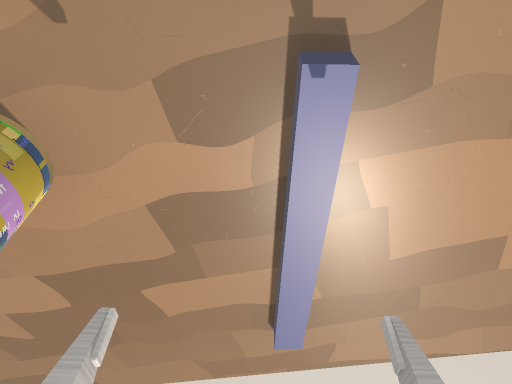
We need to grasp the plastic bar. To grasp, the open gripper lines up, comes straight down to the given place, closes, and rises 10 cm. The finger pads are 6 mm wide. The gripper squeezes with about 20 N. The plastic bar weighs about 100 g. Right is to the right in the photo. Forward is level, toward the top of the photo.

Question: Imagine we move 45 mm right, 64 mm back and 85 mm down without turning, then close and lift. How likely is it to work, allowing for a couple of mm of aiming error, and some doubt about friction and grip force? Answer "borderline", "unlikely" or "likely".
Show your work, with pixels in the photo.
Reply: Open fingertips: [245, 253] and [391, 257]
Their height above the table: 13 mm
Way in: clear.
The fingers overlap it by 5 mm from their tips.
Width at the pads: 25 mm
Once gripped, the pads press on it head-on.
Weight: about 100 g
Center of mass: [300, 246], 5 mm horizontally from the middle of where it's gripped
The pads can hold that.
Answer: likely
